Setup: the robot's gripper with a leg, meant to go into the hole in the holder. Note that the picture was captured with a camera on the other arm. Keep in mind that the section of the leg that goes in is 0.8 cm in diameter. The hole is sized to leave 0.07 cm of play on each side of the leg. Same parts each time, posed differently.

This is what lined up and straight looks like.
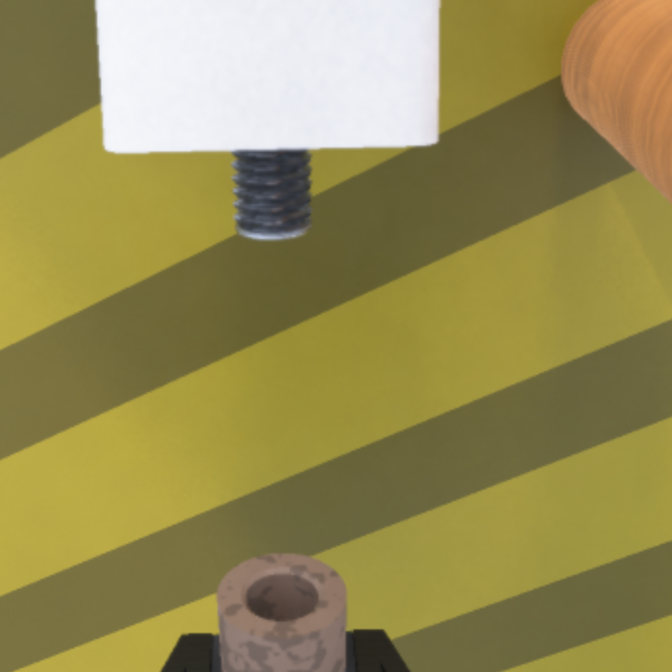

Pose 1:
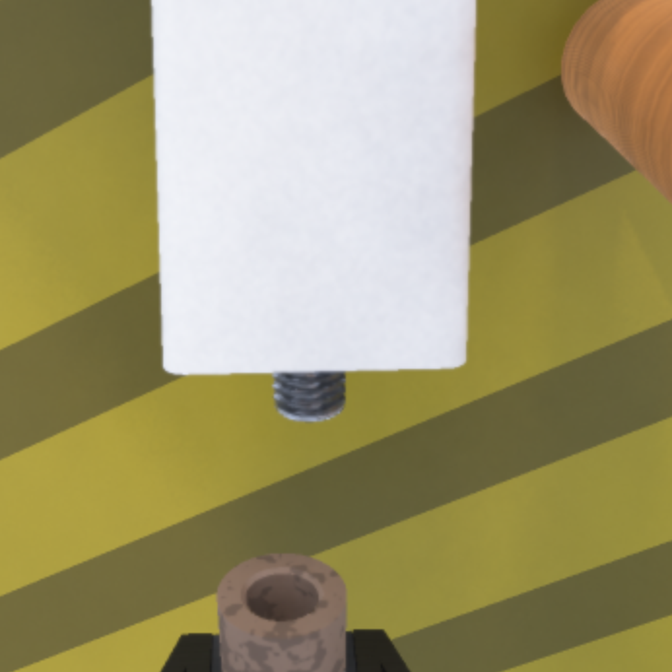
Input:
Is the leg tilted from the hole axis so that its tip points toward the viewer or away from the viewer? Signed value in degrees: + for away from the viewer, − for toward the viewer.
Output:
0.0
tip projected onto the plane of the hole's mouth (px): (310, 605)
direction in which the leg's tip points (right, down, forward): [0.02, 0.86, 0.52]

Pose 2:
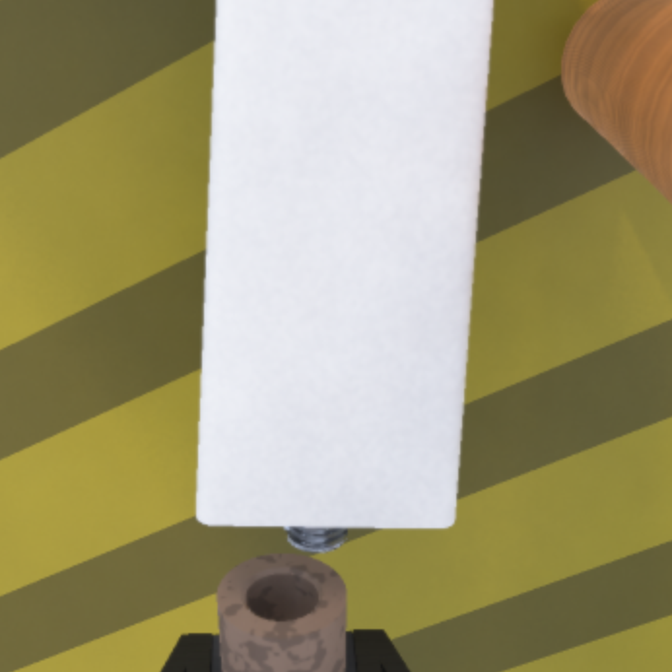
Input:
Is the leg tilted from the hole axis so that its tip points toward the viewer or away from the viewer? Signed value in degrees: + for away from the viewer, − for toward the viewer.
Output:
-0.9
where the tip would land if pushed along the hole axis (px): (315, 584)
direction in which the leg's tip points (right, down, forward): [-0.03, 0.86, 0.50]

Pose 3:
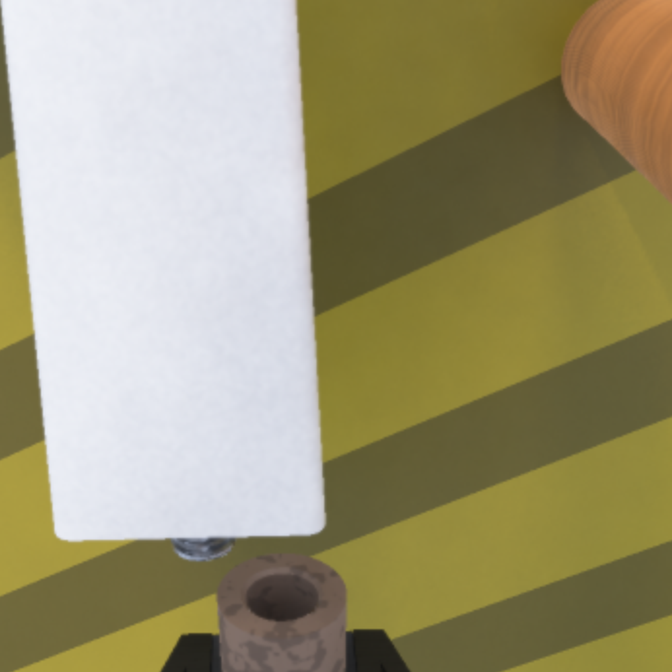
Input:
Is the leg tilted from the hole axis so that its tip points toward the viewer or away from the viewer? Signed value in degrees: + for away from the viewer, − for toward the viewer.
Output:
0.0
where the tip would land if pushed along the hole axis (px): (208, 604)
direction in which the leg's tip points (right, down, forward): [0.02, 0.86, 0.52]

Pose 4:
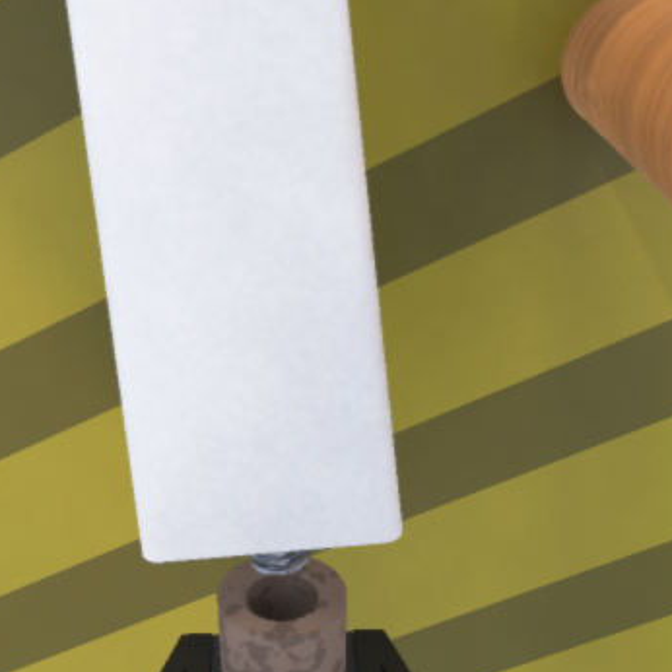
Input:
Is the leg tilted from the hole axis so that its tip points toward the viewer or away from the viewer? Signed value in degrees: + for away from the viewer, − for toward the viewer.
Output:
-1.0
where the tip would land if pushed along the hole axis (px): (281, 594)
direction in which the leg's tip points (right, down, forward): [0.10, 0.86, 0.50]

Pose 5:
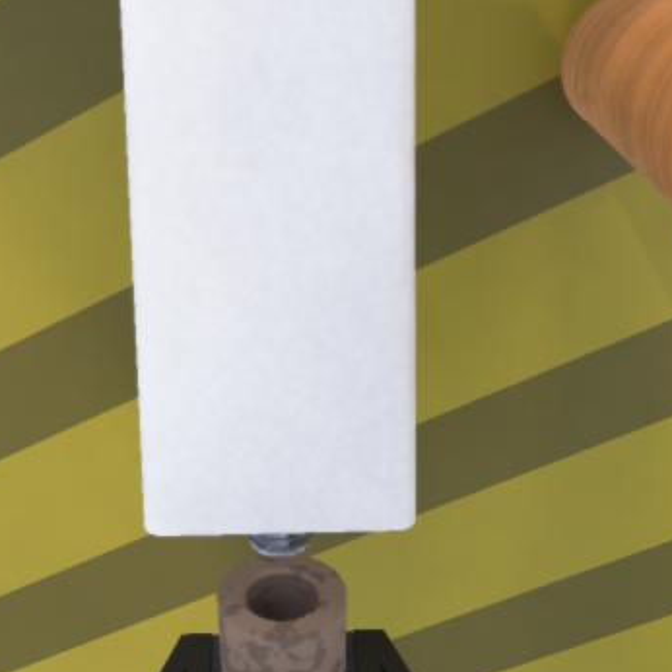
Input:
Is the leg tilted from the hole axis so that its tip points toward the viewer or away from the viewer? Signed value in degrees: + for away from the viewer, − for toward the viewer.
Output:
0.0
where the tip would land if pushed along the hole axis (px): (281, 602)
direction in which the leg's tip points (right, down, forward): [0.02, 0.86, 0.52]

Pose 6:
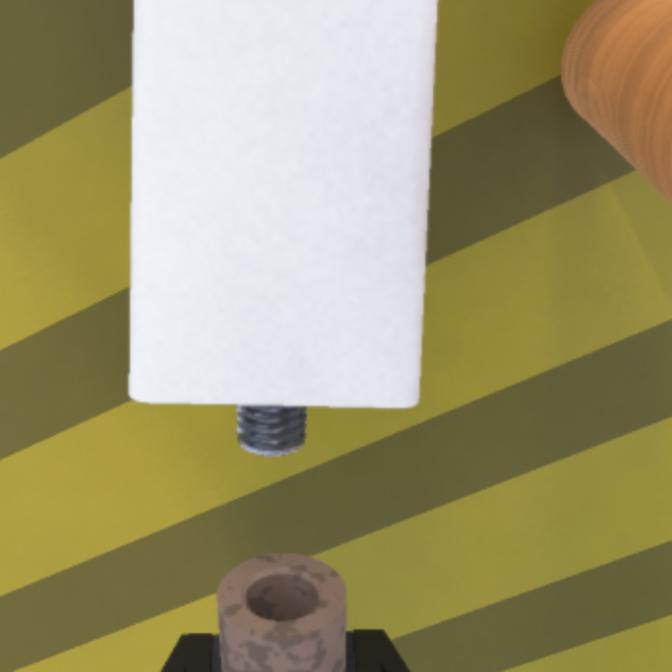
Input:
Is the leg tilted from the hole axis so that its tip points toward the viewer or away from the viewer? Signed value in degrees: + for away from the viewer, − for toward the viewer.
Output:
-3.1
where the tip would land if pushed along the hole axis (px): (275, 599)
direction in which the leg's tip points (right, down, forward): [-0.03, 0.88, 0.47]

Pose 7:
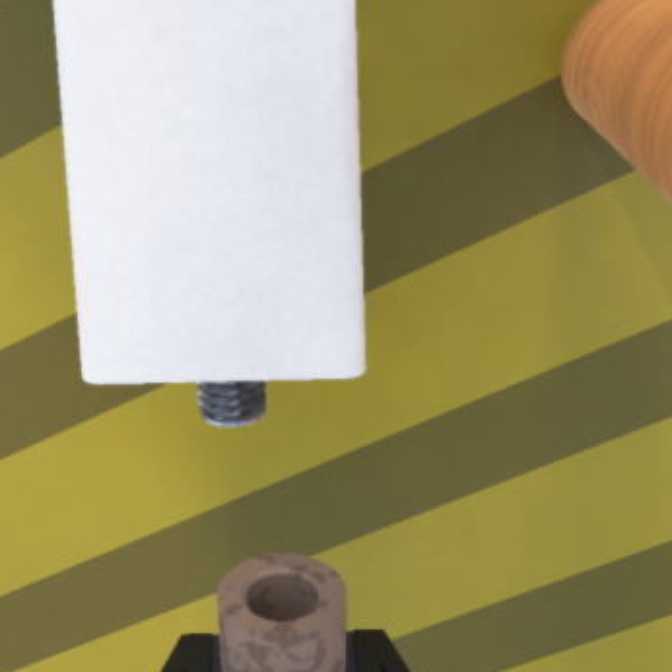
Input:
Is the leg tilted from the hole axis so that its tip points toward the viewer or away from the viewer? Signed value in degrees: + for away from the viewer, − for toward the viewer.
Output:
0.0
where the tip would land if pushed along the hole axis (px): (241, 581)
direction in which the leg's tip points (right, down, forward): [0.02, 0.86, 0.52]
